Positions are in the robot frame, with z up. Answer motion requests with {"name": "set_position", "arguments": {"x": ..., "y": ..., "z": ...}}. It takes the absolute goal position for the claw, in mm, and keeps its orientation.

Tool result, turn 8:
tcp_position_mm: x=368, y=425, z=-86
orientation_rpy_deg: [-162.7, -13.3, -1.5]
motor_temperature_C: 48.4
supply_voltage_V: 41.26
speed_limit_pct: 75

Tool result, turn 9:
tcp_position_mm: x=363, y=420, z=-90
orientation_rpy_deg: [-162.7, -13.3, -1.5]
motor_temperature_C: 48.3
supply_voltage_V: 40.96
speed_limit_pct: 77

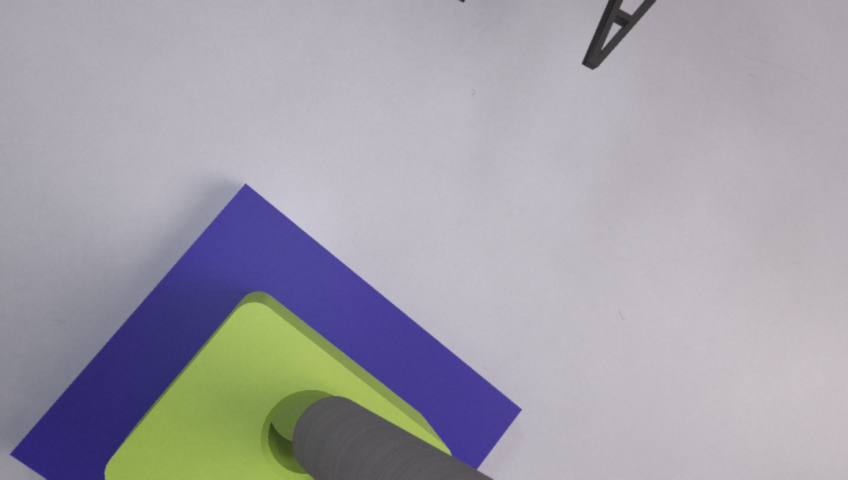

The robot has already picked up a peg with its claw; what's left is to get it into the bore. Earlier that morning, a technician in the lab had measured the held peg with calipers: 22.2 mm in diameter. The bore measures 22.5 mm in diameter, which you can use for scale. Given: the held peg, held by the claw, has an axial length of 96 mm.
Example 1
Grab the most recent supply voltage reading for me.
40.96 V
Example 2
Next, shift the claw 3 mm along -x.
{"name": "set_position", "arguments": {"x": 360, "y": 420, "z": -90}}
